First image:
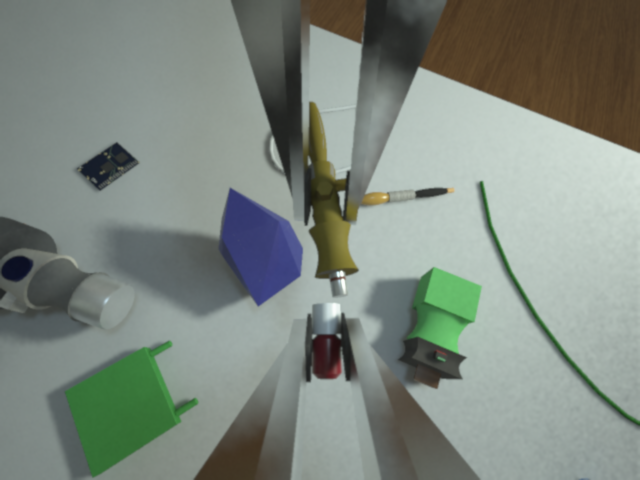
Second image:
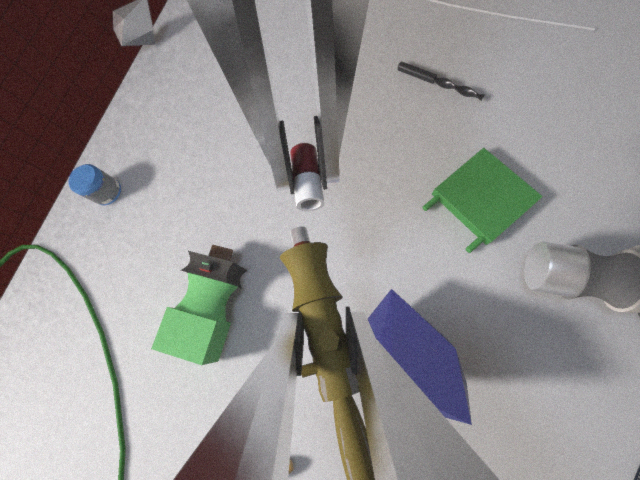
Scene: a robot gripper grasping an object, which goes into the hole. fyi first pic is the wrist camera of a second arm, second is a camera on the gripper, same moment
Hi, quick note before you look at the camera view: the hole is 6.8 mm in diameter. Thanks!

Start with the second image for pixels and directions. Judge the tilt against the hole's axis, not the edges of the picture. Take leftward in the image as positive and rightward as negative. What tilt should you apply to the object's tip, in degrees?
-8°
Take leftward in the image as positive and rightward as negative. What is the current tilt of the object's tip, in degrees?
8°
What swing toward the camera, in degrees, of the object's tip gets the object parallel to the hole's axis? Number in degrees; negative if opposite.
0
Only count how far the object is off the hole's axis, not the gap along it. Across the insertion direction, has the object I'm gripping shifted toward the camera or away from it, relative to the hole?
It has shifted away from the camera.
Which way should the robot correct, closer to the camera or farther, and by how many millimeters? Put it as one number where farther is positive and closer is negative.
-10.4 mm
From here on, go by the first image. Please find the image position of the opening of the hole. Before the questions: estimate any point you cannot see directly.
[326, 304]
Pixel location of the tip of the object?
[340, 296]
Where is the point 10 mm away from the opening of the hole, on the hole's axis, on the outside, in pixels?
[325, 277]
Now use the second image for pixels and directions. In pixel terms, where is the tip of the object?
[298, 230]
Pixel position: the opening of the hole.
[310, 204]
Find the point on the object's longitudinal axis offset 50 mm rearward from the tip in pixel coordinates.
[335, 371]
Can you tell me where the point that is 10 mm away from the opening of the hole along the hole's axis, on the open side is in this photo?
[313, 231]
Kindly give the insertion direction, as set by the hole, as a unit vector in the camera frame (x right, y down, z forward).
[-0.13, -0.92, 0.36]
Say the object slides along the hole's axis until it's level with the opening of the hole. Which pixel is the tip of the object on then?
[297, 219]
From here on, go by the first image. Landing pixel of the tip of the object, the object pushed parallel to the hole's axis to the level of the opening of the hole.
[340, 308]
